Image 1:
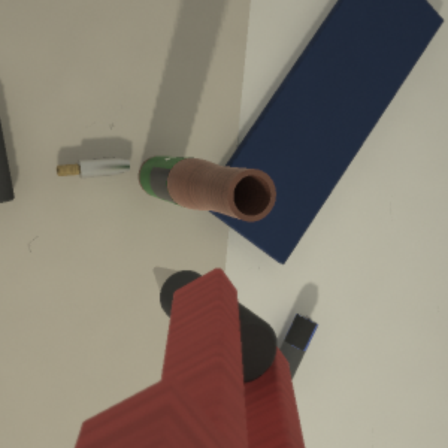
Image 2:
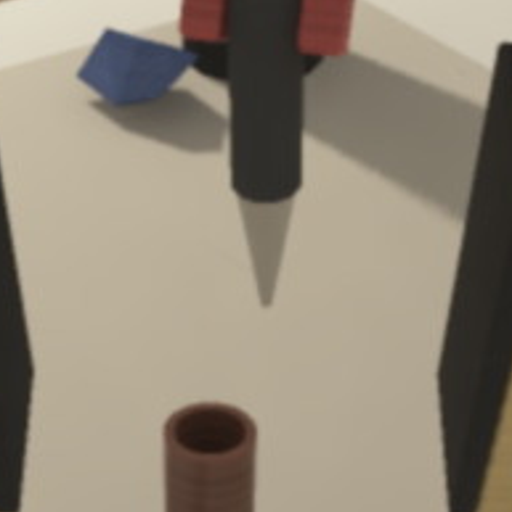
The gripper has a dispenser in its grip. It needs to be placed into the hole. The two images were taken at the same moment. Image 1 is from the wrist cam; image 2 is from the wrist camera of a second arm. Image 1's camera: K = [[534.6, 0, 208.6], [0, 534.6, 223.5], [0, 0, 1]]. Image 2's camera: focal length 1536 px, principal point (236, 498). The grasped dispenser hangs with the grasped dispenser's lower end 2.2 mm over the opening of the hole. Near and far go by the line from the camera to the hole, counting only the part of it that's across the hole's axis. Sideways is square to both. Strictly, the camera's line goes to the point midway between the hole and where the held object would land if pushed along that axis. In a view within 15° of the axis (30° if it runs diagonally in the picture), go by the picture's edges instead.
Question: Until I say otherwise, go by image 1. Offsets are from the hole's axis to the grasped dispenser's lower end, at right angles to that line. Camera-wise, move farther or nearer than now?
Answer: Farther
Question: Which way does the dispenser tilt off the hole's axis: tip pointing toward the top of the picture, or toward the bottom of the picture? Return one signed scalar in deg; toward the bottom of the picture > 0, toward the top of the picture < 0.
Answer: -1
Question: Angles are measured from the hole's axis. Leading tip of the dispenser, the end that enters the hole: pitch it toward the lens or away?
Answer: Away
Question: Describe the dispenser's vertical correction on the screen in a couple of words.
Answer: Move it up
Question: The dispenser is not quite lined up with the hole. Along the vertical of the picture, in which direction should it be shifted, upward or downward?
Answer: Upward
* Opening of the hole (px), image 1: (252, 195)
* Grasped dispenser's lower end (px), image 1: (156, 270)
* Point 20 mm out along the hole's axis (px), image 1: (281, 201)
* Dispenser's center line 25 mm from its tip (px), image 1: (182, 293)
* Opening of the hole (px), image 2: (210, 431)
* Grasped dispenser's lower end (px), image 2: (266, 304)
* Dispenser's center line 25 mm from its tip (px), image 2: (266, 191)
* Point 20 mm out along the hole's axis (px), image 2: (211, 340)
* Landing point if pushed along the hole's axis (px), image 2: (266, 313)
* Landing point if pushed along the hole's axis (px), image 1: (154, 268)
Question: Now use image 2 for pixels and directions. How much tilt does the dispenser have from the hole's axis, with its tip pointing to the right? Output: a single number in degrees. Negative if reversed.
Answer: 2
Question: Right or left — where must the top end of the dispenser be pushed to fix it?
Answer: It must be pushed to the right.
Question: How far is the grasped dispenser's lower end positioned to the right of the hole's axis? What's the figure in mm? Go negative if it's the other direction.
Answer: 9.9
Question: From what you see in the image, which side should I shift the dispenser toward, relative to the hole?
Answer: The left
